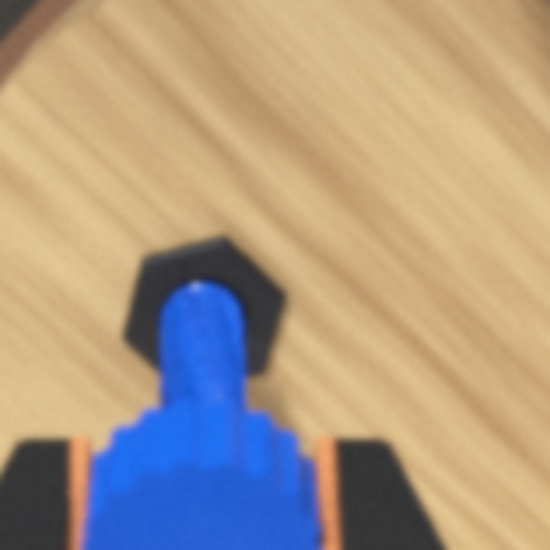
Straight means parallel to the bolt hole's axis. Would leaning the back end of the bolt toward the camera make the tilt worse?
No
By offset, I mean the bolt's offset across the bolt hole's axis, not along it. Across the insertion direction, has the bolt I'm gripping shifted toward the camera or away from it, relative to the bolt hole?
It has shifted toward the camera.
